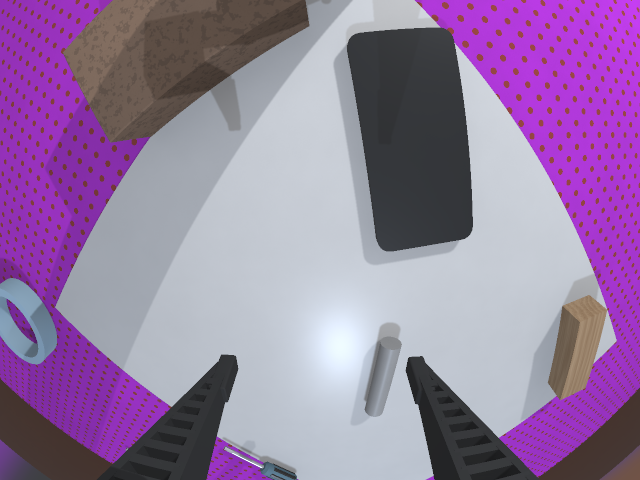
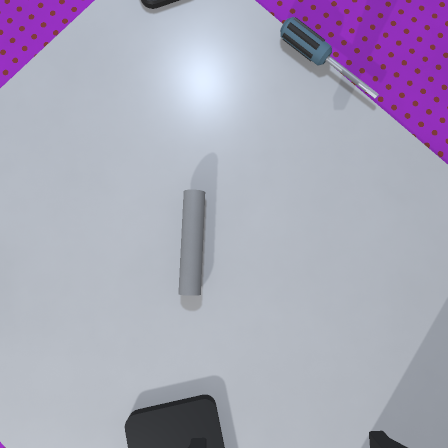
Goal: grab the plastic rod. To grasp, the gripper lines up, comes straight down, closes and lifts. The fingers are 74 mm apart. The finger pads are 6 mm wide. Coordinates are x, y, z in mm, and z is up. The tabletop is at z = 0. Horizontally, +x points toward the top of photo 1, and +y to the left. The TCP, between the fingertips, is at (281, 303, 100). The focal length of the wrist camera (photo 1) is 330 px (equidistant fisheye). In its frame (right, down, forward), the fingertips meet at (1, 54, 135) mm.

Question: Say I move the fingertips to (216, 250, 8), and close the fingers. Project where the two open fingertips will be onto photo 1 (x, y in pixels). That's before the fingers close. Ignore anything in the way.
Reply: (343, 349) and (435, 346)

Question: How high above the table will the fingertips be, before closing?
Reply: 8 mm

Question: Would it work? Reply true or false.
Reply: true

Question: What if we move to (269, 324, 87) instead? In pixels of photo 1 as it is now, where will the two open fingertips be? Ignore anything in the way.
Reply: (205, 361) and (354, 367)

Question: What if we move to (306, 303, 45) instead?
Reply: (255, 261) and (390, 262)

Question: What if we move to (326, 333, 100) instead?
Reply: (153, 268) and (340, 272)

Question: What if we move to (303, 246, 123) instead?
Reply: (379, 363) and (555, 345)

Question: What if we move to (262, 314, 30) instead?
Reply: (247, 313) and (362, 315)

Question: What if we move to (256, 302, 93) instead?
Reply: (249, 390) and (398, 391)

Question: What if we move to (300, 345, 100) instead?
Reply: (142, 320) and (308, 330)

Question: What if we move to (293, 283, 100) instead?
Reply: (281, 343) and (454, 339)
